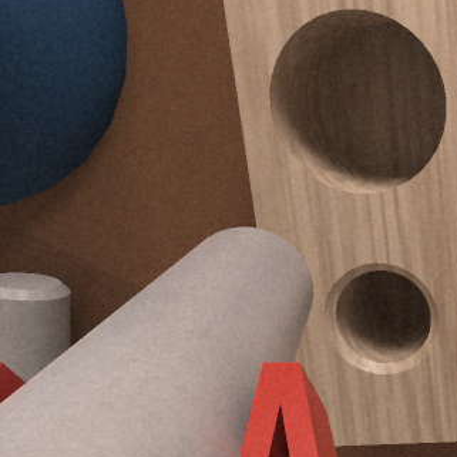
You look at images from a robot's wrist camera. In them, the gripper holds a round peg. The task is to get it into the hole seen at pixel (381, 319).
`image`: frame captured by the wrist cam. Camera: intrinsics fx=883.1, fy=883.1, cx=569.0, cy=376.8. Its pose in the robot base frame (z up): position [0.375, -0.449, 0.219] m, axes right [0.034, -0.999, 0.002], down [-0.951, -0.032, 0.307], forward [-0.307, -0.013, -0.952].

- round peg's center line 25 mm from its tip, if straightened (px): [186, 326]
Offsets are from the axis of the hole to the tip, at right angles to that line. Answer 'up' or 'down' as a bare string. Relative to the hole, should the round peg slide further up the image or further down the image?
down
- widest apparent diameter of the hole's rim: 98 px
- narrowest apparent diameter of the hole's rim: 91 px
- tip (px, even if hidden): [250, 286]
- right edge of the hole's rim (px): [429, 319]
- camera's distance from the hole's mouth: 18.9 cm
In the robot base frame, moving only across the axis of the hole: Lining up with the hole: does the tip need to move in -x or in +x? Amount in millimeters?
15 mm -x
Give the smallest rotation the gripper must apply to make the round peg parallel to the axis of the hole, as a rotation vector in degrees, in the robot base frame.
[-12, -1, 0]
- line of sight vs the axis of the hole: 18°
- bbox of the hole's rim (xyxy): [333, 272, 429, 365]
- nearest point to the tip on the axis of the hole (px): [331, 381]
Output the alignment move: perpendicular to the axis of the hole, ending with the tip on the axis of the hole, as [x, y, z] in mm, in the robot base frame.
[-15.3, -12.0, 0.0]
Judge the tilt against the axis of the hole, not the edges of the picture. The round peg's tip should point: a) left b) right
b
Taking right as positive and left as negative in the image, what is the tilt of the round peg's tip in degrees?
-12°
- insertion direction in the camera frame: [0.00, -0.31, 0.95]
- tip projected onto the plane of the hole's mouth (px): [319, 244]
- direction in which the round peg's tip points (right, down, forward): [-0.20, -0.29, 0.93]
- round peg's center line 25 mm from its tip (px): [225, 323]
